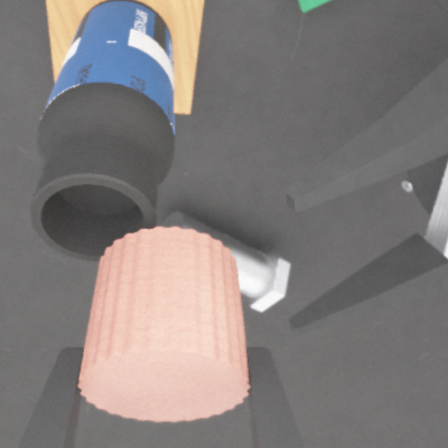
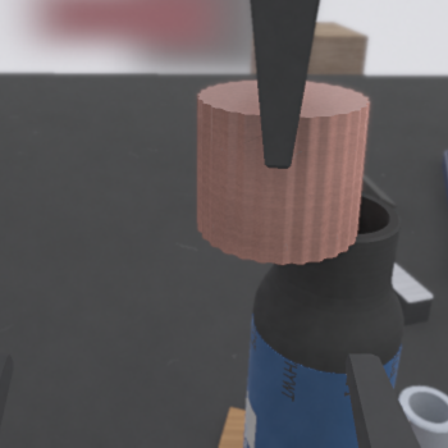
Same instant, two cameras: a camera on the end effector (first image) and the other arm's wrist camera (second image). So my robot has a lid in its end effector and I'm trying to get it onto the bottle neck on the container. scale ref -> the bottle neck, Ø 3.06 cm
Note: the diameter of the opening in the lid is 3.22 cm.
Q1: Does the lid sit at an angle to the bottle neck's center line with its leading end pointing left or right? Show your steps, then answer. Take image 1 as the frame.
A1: Leading end at [168, 272]
30 mm back along its center line: [164, 389]
If it were straight, that would be at [168, 387]
The difference has a component of 3.8 px left
At about 4.73 px/mm, that's 3.8 / 4.73 = 0.8 mm
Its rear end leans asin(0.8 / 30) = 2° that way, so its leading end points right
Answer: Right

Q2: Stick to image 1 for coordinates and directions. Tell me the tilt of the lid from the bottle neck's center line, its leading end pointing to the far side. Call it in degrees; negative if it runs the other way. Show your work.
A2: If it were straight, the lid would be seen about 52° from end-on
It's seen about 54° from end-on
Its rear end leans 54 - 52 = 2° to the far side, so its leading end points to the near side
Answer: -2

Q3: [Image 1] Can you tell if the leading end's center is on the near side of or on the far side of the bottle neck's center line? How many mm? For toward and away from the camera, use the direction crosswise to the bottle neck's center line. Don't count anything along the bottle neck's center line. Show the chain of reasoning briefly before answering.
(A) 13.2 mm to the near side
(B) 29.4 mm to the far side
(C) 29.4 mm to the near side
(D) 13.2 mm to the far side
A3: Image 1: leading end at [168, 272], bottle neck at [93, 223]
Image 2: leading end at [275, 224], bottle neck at [339, 210]
Let g be the gap along the axis, d the offset away from image 1's camera, and s the offset to the right in image 1
s ≈ 19.8 mm
In image 1 it looks 9.8 mm out along the axis: 0.73 g + 0.68 d - 0.08 s = 9.8
In image 2 it looks -13.6 mm across the axis (right is positive): -1.0 d - 0.02 s = -13.6
Solving: g = 3.3 mm, d = 13.2 mm
Answer: D
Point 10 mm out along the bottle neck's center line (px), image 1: [87, 255]
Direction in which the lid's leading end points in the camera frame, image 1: [0.00, -0.67, 0.74]
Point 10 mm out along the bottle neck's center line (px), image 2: [343, 174]
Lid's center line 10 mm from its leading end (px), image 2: [277, 183]
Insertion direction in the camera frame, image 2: [-0.03, 0.94, 0.33]
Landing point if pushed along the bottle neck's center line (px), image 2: [274, 237]
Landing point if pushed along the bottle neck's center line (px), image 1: [168, 262]

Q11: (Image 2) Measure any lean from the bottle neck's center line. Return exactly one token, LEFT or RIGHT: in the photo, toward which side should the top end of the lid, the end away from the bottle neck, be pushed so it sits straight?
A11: RIGHT

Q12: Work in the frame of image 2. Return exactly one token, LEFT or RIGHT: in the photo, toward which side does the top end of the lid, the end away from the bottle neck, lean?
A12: LEFT
